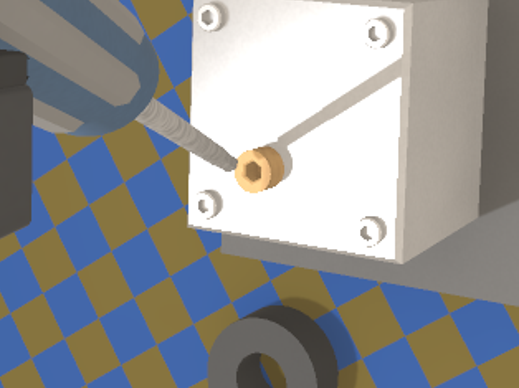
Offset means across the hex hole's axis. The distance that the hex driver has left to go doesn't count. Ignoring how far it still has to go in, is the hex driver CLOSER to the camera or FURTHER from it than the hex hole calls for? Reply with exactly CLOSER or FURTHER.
FURTHER
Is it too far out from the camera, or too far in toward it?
Too far out from the camera, 1 mm.
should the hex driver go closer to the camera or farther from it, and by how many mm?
closer to the camera, 1 mm
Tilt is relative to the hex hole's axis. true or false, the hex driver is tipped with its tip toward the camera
false
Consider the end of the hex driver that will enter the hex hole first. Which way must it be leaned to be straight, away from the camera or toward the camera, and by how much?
Toward the camera, 34°
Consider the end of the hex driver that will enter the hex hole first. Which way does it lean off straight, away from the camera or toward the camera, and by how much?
Away from the camera, 34°
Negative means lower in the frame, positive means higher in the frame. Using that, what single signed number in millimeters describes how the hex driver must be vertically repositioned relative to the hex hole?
-3 mm
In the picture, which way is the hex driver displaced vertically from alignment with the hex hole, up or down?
Up
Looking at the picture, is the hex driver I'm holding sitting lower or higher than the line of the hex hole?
higher
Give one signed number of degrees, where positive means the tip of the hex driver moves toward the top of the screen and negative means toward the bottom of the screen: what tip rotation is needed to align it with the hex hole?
9
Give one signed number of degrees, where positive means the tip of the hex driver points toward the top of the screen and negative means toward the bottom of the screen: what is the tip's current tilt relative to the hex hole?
-9
